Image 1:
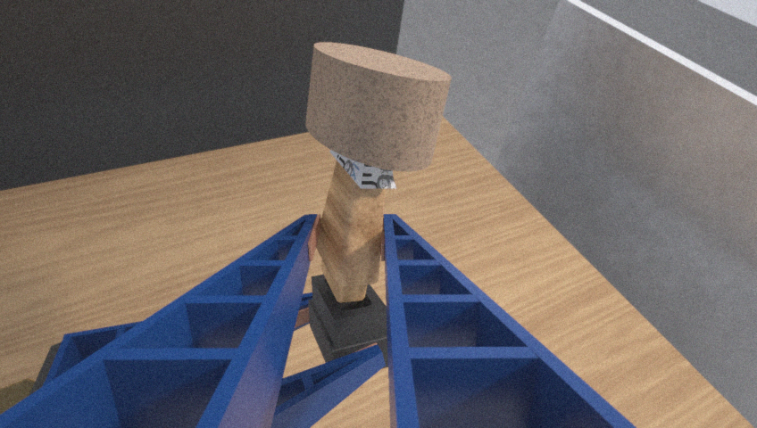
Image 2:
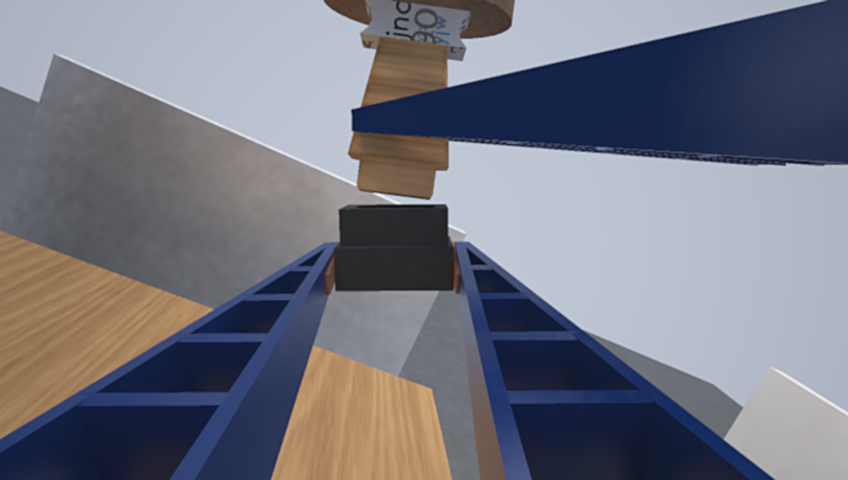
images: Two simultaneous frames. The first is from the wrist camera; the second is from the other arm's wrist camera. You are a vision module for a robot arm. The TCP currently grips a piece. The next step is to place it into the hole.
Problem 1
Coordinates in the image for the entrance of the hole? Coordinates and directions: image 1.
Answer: [347, 291]
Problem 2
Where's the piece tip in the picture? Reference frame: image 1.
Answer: [341, 283]
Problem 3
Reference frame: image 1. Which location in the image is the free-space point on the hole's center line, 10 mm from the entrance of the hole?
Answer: [346, 266]
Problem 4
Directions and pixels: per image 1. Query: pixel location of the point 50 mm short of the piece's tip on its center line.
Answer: [363, 152]
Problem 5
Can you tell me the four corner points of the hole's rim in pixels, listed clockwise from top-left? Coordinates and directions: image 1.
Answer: [323, 279], [351, 273], [373, 304], [341, 311]
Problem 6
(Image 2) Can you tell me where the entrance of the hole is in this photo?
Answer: [395, 206]
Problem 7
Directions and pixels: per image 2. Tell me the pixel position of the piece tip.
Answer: [394, 194]
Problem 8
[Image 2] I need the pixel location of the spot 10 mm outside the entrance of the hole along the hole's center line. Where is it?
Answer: [394, 173]
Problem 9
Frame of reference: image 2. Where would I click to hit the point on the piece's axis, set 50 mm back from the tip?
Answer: [415, 29]
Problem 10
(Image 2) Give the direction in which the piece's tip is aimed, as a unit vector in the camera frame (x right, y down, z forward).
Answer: [-0.13, 0.99, 0.01]
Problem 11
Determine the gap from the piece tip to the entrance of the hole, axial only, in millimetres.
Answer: 3.7 mm
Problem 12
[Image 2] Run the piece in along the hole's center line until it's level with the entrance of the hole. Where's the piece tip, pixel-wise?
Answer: [394, 206]
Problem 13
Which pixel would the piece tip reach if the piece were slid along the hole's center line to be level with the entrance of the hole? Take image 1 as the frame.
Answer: [341, 292]
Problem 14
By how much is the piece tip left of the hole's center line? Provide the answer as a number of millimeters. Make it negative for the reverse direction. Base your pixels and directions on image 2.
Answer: 0.2
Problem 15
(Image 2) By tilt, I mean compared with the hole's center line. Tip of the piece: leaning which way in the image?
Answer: Left
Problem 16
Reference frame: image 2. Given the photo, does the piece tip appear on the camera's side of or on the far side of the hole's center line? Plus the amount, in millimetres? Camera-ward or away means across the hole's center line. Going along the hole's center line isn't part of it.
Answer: camera's side, 2.0 mm
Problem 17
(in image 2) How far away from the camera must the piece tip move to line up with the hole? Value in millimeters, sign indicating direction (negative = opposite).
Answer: 2.0
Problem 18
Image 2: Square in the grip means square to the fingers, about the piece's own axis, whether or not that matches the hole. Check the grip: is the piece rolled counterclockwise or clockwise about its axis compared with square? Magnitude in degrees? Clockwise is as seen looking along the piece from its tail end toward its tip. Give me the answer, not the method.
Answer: counterclockwise, 22°
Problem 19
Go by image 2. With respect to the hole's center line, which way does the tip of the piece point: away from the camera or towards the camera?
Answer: towards
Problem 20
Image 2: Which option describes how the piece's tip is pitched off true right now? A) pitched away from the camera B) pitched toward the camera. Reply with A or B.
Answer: B
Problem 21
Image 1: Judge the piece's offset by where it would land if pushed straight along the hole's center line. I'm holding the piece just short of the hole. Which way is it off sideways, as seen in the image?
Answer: Left.
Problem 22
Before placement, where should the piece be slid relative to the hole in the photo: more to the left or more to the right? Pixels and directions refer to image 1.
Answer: It should be slid more to the right.
